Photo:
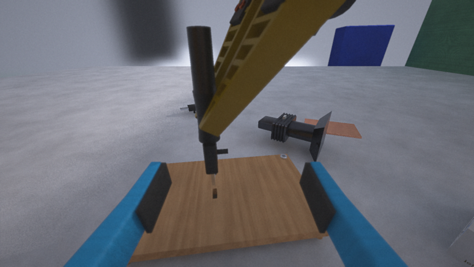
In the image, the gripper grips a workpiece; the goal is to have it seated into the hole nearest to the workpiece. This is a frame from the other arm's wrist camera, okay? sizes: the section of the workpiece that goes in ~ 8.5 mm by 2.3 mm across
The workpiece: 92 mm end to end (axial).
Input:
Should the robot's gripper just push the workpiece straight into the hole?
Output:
Yes. It's lined up and straight, so guide it straight in.

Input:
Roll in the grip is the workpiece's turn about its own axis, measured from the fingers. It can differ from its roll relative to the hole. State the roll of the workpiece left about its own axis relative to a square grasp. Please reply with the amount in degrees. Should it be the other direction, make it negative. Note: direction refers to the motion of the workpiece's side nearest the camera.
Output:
13.2
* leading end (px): (213, 181)
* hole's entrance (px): (214, 193)
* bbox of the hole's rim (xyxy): [212, 188, 217, 198]
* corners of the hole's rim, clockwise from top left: (212, 188), (217, 188), (217, 198), (212, 198)
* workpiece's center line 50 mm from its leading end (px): (207, 114)
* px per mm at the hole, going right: 1.4
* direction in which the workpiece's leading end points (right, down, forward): [0.01, 0.89, 0.45]
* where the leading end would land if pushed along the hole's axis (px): (214, 192)
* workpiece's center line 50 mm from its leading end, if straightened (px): (207, 114)
